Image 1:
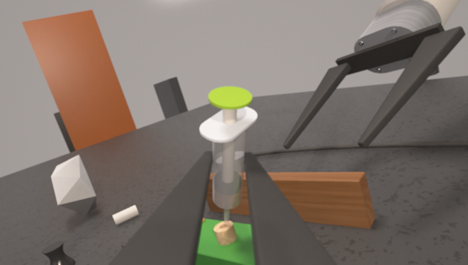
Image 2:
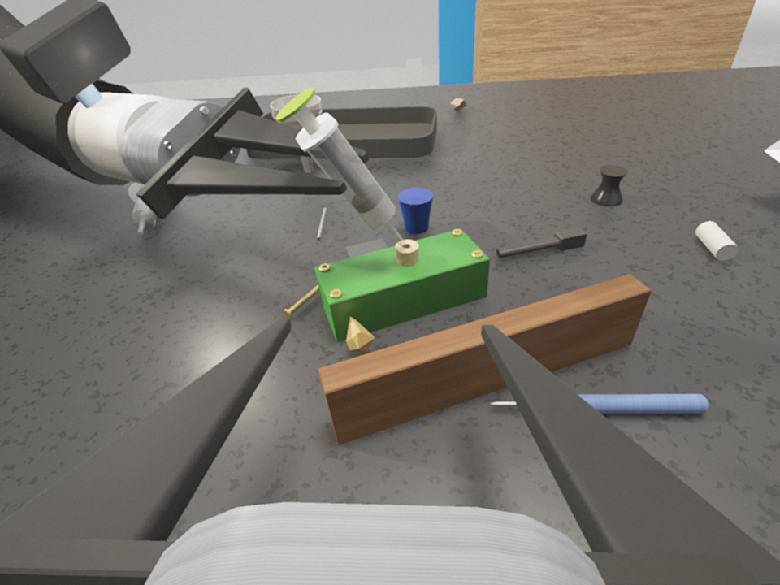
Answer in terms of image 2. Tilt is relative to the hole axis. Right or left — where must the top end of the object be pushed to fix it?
It must be pushed to the right.
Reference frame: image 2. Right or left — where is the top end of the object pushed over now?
It is pushed over to the left.
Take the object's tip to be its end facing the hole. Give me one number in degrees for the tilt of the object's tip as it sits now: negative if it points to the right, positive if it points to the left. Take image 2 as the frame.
-29°
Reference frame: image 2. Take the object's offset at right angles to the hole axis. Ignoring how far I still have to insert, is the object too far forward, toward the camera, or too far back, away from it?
It's too far forward.
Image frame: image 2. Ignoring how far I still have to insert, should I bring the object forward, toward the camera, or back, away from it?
I should bring it back.
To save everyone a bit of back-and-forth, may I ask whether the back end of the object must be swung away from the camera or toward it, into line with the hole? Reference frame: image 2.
Away
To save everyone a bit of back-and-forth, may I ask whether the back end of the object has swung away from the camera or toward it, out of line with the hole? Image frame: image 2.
Toward
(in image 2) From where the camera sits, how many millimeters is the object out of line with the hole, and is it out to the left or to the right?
2.3 mm, to the left
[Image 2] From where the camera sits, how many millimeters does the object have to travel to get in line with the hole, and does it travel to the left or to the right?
2.3 mm, to the right
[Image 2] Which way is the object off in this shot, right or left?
It's off to the left.
